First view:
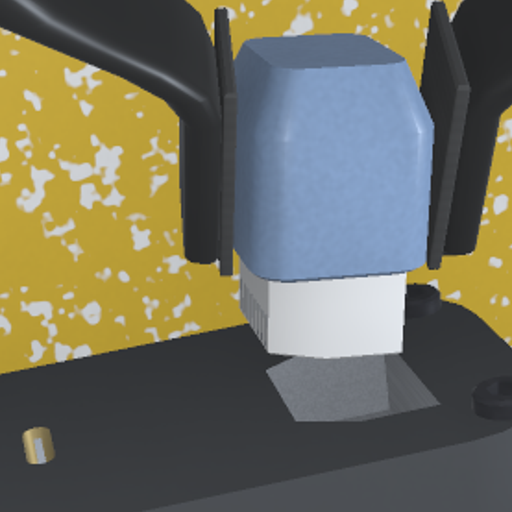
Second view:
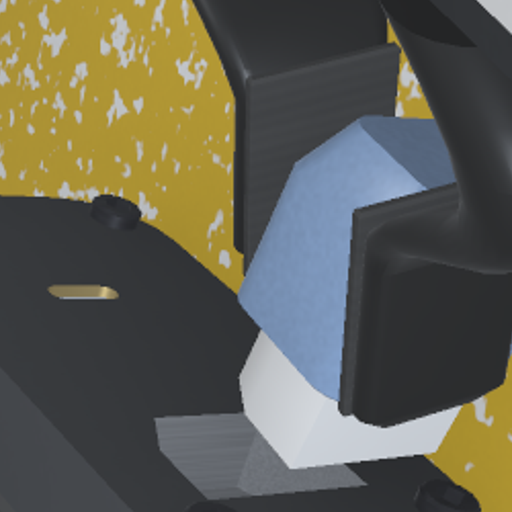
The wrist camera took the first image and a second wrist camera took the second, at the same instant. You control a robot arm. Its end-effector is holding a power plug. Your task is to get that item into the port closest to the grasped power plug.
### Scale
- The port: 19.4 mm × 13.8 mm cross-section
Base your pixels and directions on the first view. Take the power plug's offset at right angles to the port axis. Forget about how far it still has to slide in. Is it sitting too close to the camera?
No

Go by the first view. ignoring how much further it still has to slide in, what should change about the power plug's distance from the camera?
make it closer

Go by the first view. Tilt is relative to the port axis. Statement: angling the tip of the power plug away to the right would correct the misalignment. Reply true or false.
true

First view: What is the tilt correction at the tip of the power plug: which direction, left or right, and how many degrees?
Right, 7.8°

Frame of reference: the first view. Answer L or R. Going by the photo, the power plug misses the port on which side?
L
